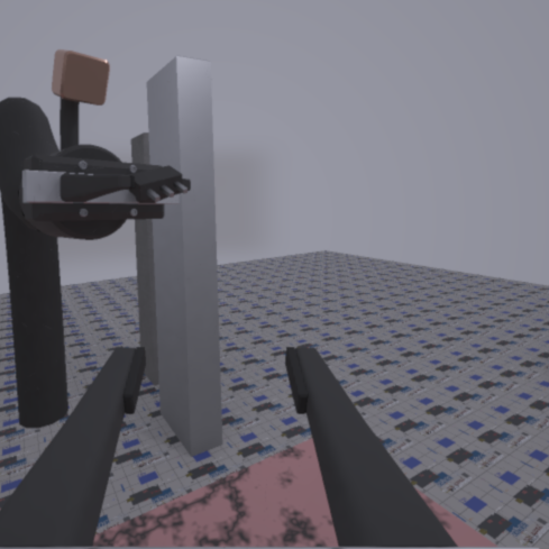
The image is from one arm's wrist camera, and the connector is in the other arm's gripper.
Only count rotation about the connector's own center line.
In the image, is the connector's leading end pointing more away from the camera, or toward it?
toward
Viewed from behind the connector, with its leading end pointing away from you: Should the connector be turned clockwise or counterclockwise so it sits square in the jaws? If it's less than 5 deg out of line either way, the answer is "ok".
counterclockwise
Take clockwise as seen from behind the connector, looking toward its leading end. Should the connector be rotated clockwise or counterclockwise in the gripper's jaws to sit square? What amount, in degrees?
counterclockwise, 17 deg
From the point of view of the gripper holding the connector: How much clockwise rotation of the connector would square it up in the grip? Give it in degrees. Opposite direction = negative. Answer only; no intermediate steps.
-17
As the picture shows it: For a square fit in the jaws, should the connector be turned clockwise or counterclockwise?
clockwise
